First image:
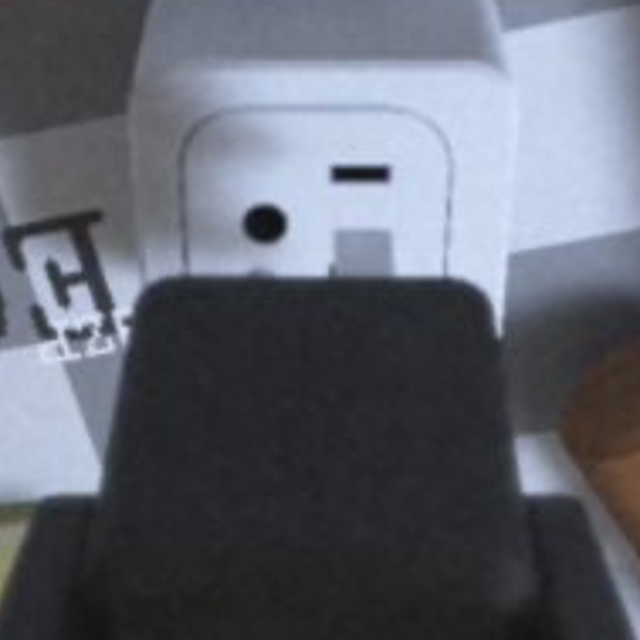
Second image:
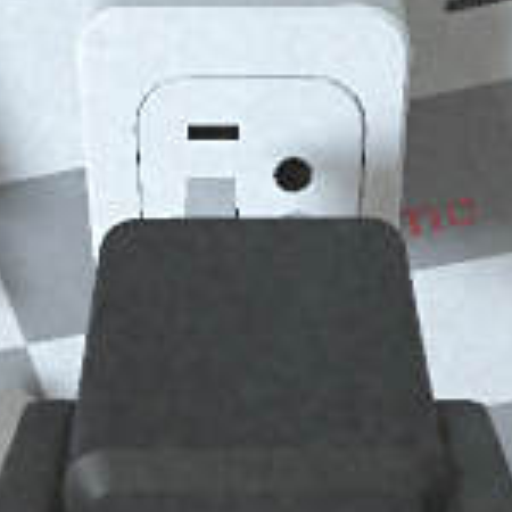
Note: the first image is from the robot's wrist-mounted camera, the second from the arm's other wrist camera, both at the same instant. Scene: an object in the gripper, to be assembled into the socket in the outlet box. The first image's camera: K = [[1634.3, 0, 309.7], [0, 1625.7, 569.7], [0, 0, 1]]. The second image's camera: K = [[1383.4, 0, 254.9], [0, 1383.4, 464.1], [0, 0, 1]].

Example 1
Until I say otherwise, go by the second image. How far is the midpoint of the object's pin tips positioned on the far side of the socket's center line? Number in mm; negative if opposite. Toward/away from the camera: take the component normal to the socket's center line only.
-0.2

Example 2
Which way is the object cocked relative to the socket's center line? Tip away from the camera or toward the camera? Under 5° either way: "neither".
neither
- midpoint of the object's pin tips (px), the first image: (314, 285)
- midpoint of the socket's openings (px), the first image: (315, 224)
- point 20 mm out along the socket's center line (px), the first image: (315, 310)
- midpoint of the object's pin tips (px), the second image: (251, 224)
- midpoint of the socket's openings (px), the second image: (251, 175)
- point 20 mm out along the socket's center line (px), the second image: (250, 248)
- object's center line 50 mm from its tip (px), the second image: (255, 466)
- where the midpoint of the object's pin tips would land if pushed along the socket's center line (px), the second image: (251, 174)
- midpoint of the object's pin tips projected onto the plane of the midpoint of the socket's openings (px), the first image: (314, 225)
